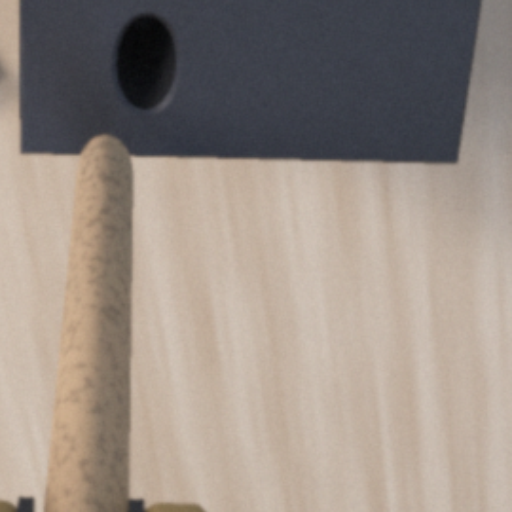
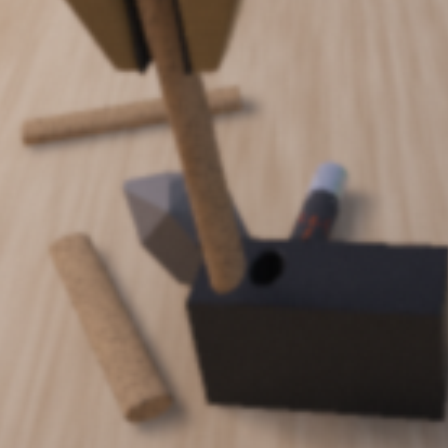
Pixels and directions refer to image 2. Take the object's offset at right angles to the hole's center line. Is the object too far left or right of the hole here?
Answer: left
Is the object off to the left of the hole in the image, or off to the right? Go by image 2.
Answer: It's off to the left.
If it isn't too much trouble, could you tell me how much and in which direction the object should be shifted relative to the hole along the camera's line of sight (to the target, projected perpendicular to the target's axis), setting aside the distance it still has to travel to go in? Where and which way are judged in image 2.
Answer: 13 mm away from the camera
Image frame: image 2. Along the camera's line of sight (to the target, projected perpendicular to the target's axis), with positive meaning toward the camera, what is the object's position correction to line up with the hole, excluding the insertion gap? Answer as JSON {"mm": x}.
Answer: {"mm": -13}
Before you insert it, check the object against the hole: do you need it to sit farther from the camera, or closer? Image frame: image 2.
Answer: Farther
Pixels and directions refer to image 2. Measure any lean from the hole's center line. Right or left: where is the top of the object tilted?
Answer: left
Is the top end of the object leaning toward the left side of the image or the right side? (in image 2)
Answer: Left side
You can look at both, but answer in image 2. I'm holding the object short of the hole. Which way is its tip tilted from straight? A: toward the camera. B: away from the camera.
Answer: B
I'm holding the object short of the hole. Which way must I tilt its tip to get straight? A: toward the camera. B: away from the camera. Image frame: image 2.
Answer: A
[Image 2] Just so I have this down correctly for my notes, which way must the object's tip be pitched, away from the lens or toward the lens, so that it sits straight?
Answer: Toward
